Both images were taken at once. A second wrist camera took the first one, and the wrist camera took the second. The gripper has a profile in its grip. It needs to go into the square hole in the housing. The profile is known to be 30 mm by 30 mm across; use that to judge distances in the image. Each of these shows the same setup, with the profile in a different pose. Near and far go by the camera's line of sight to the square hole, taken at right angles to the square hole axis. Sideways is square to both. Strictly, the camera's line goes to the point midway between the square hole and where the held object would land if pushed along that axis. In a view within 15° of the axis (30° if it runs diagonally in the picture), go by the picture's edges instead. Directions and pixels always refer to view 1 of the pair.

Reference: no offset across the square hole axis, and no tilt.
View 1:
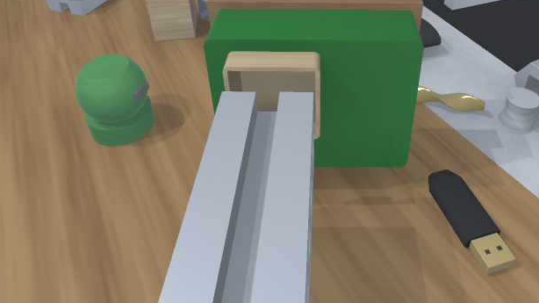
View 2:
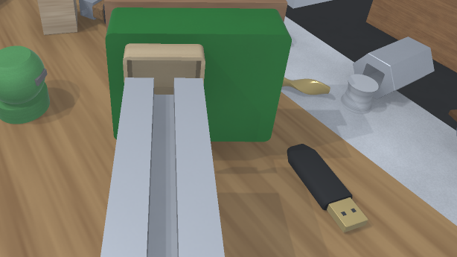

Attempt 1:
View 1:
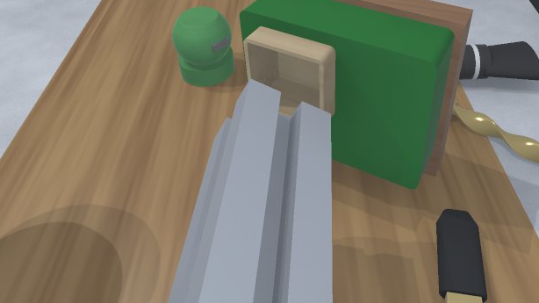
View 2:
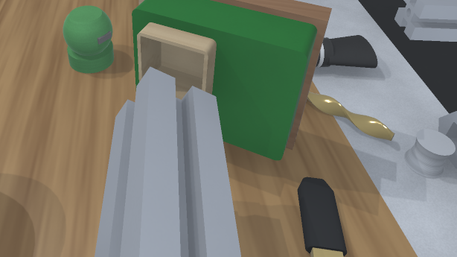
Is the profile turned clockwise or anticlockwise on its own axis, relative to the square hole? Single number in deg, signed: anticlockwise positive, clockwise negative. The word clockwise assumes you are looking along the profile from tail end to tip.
-29

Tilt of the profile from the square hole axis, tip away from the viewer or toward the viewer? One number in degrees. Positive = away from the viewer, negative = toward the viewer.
+17

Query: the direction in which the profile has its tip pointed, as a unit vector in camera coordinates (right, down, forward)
[0.00, -0.55, 0.84]

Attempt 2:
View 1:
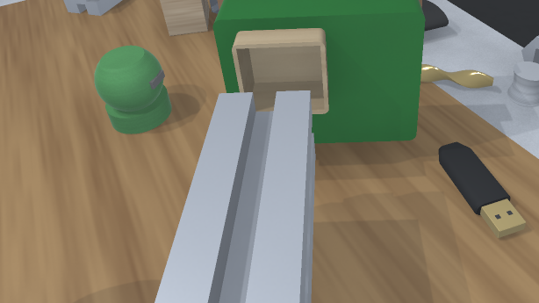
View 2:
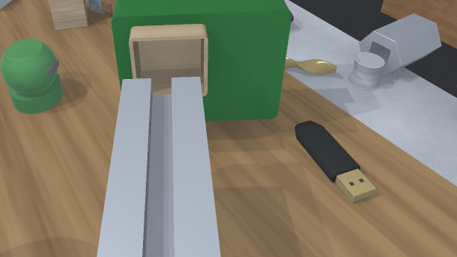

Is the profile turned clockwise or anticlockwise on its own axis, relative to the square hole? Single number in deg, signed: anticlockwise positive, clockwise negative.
0

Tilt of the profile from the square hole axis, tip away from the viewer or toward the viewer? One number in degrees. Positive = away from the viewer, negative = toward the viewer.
0

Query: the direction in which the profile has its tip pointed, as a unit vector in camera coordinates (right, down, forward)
[0.00, -0.55, 0.84]

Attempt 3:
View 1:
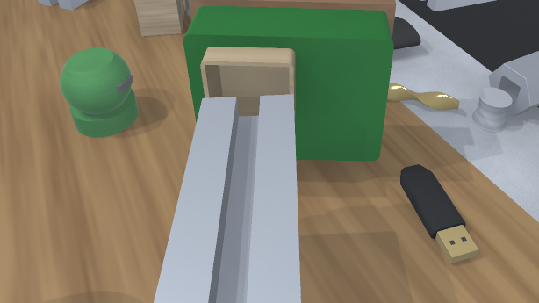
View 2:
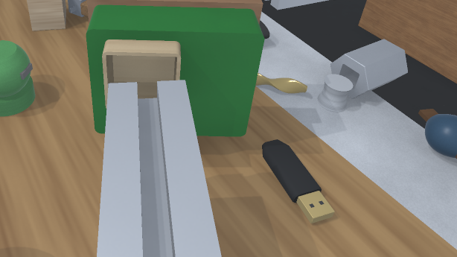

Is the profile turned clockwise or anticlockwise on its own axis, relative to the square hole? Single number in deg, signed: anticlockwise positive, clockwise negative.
+1

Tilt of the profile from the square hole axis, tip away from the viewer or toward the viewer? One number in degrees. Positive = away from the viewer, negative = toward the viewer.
+3

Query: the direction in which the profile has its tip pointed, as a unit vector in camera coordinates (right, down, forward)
[-0.08, -0.52, 0.85]

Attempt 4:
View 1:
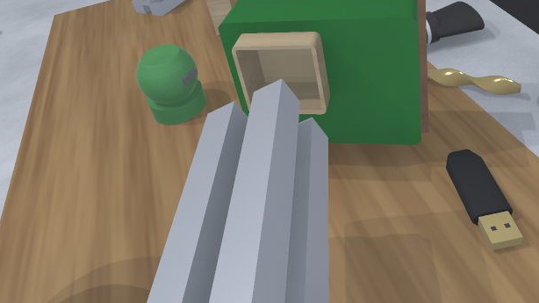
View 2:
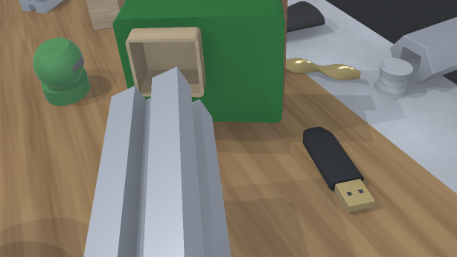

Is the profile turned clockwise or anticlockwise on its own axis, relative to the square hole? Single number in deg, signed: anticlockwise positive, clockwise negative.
+22

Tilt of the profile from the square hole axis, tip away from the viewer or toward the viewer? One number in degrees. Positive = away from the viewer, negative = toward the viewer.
+4

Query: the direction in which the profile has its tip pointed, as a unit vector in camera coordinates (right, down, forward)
[0.00, -0.55, 0.84]

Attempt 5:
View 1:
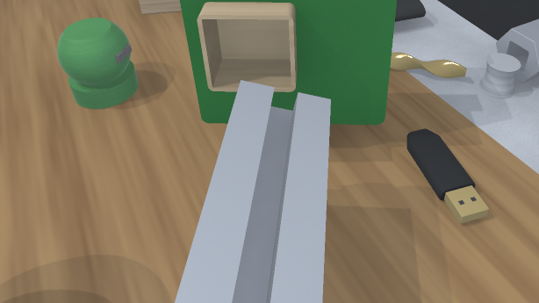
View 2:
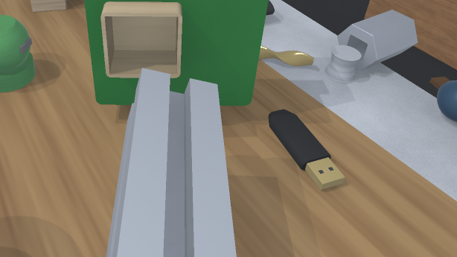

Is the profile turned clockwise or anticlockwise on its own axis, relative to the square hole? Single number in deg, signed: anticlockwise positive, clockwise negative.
-14

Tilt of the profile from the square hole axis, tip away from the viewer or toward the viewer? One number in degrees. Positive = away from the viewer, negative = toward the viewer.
-2

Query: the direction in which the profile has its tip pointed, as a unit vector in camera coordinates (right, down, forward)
[0.04, -0.57, 0.82]
